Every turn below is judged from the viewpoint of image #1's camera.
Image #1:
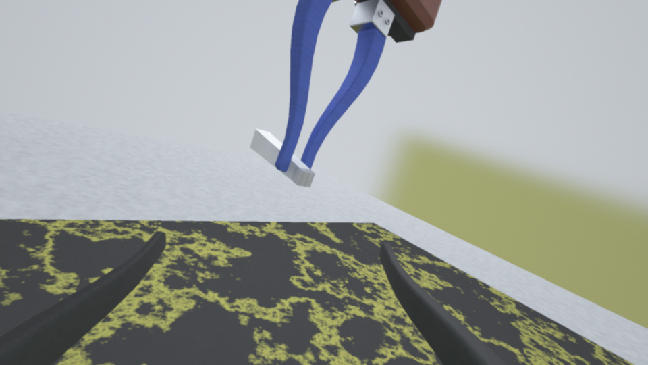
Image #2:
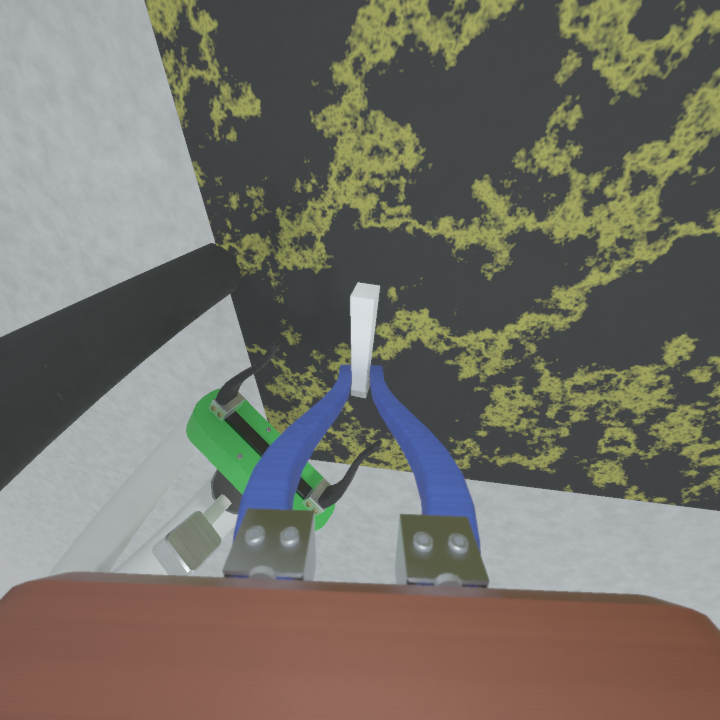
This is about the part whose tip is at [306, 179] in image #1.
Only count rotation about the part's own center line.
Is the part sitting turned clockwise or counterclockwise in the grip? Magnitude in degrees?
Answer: 12.3 deg counterclockwise
